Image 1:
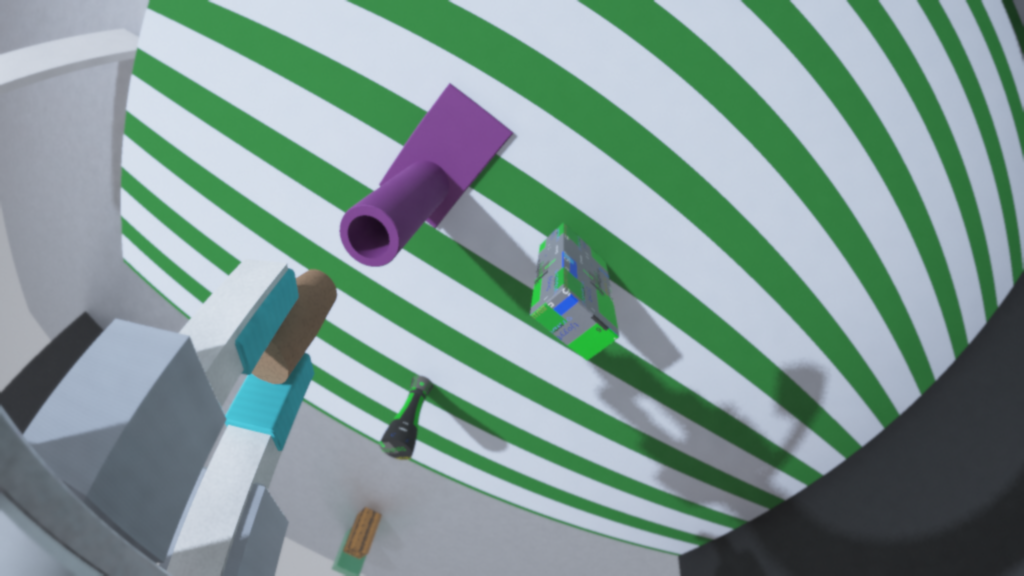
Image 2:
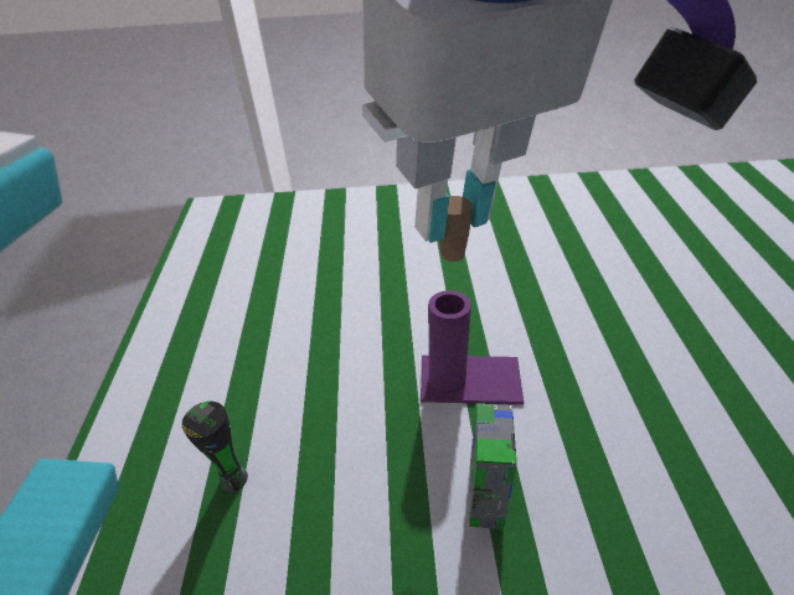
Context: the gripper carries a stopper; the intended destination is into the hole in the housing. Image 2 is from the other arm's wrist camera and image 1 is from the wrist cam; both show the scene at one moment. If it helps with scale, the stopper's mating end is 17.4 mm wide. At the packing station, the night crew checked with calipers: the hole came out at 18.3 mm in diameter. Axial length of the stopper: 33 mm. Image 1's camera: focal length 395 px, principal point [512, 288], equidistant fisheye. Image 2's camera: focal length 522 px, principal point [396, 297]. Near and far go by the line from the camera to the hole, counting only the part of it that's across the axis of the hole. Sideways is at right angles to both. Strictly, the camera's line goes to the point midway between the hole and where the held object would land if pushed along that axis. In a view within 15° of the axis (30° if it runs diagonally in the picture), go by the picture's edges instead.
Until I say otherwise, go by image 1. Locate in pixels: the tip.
[318, 288]
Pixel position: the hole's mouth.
[368, 237]
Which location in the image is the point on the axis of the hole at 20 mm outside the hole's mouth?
[344, 261]
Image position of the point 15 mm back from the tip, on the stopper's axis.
[293, 316]
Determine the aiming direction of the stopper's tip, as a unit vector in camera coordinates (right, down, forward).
[0.12, -0.51, 0.85]
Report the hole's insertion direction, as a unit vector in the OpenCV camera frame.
[0.12, -0.51, 0.85]
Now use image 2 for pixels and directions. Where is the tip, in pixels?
[452, 254]
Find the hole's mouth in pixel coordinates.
[449, 304]
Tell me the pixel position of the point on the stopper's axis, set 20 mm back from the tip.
[453, 225]
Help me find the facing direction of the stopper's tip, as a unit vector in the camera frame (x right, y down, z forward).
[0.04, 0.74, 0.67]
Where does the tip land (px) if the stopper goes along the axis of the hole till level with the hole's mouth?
[451, 304]
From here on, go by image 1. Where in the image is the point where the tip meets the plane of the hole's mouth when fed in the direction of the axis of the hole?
[370, 236]
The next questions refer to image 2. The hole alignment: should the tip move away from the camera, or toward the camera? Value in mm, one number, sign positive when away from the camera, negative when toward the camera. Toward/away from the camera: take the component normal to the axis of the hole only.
0
